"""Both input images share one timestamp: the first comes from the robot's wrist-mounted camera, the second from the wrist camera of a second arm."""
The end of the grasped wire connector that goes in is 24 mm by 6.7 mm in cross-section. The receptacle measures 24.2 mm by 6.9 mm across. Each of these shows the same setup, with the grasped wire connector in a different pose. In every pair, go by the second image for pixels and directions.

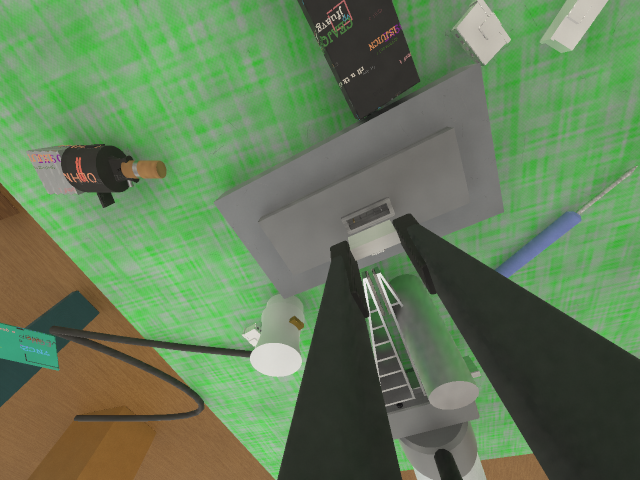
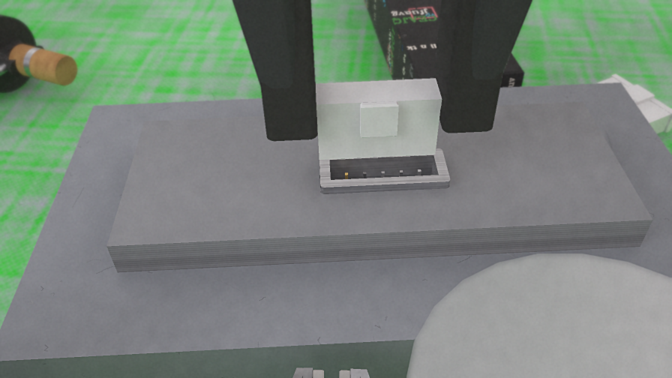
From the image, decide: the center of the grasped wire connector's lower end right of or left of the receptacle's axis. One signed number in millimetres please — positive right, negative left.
-2

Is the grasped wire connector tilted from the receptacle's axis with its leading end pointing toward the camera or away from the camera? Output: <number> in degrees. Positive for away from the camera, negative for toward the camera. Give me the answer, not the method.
0

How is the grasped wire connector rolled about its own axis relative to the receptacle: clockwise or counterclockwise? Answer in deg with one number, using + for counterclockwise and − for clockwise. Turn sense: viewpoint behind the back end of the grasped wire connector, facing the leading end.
0

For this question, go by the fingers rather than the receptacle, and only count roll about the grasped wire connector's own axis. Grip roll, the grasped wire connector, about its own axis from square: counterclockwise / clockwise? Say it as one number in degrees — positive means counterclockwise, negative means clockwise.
0
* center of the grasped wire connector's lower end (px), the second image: (375, 147)
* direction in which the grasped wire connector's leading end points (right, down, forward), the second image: [0.02, 0.73, 0.68]

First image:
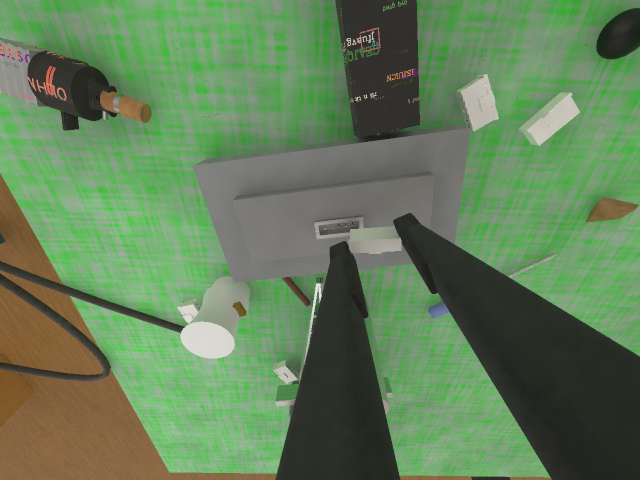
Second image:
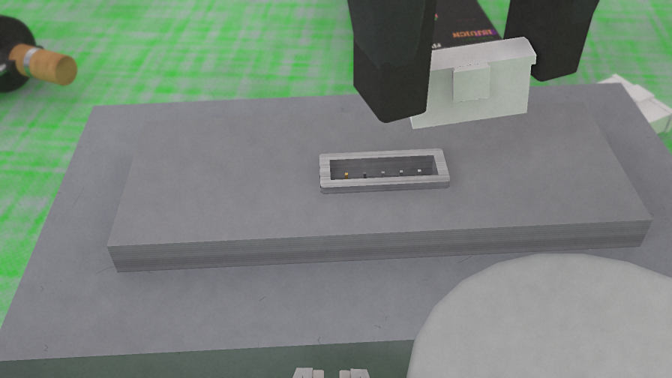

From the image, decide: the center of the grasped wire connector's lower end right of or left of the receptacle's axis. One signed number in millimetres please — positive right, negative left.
17

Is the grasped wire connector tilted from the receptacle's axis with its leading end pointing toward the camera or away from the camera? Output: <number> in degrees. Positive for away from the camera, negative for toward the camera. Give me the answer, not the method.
2

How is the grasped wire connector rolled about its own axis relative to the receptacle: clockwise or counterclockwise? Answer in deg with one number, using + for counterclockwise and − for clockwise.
1

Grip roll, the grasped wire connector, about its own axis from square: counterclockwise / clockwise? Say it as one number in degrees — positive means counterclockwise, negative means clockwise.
-19
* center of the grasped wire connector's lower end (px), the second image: (466, 112)
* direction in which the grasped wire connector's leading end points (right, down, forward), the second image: [0.14, 0.72, 0.68]

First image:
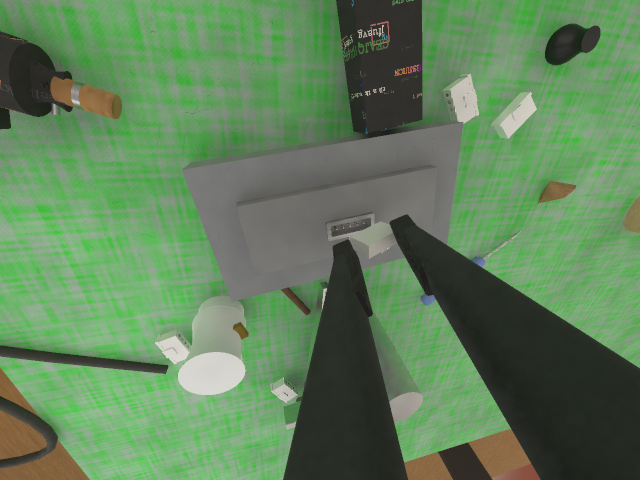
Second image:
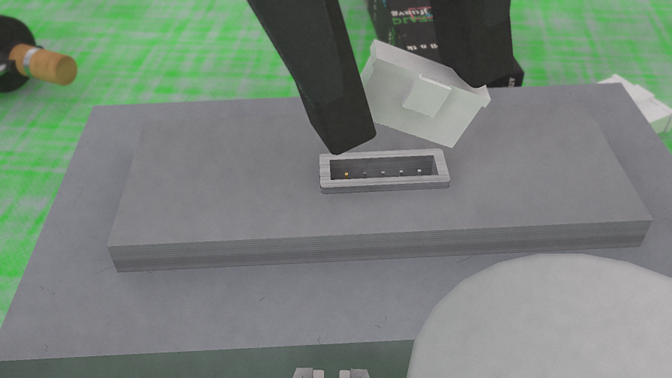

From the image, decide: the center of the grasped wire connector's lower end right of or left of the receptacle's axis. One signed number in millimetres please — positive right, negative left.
3

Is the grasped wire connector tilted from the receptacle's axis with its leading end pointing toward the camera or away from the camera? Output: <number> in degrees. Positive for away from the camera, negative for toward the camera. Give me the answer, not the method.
-3

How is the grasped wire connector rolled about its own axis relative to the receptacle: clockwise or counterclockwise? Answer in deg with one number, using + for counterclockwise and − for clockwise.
-2

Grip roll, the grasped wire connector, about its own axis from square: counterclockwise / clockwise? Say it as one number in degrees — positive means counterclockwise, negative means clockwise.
-26
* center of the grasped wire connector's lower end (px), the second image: (400, 122)
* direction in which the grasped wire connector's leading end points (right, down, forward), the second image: [-0.39, 0.68, 0.62]
